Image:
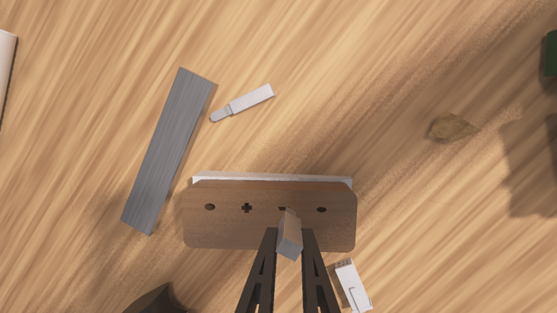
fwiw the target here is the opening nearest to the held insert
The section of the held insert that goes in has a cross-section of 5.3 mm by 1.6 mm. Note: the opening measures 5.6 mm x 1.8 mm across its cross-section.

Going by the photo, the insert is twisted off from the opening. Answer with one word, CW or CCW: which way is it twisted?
CW

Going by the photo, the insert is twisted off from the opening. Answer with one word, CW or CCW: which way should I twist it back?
CCW

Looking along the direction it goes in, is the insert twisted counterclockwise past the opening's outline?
No.

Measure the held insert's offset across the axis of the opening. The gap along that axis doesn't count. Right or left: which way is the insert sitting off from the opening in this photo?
right
